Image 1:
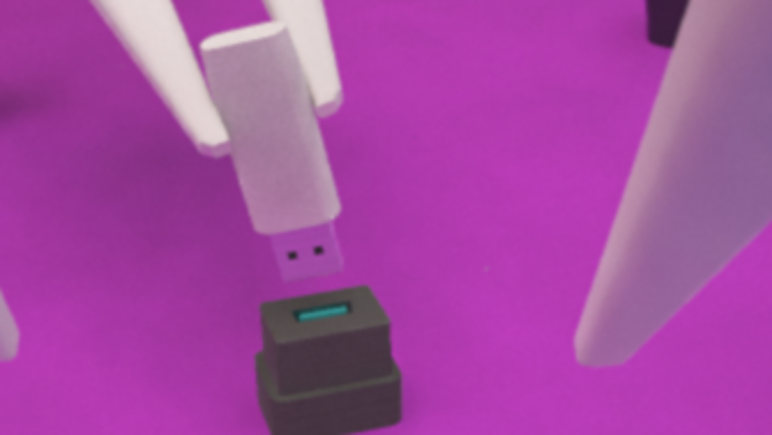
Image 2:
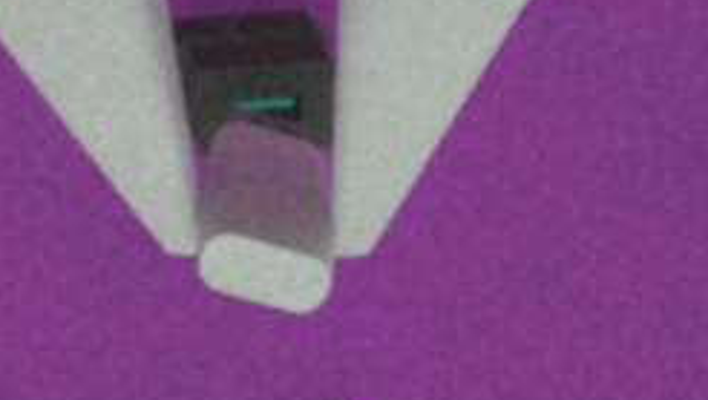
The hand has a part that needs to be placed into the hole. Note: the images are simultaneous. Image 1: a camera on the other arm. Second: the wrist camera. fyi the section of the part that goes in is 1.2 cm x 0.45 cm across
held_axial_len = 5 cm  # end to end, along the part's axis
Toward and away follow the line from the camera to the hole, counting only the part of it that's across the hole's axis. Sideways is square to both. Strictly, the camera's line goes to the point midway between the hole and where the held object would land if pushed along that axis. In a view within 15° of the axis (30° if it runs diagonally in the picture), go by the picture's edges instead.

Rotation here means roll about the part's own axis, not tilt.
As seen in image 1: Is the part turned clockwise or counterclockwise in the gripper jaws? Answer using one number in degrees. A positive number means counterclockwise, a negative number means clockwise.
-19
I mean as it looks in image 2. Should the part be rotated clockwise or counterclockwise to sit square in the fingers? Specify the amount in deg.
counterclockwise, 19°
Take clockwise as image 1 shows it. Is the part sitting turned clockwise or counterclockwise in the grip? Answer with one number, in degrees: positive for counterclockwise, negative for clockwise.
-19
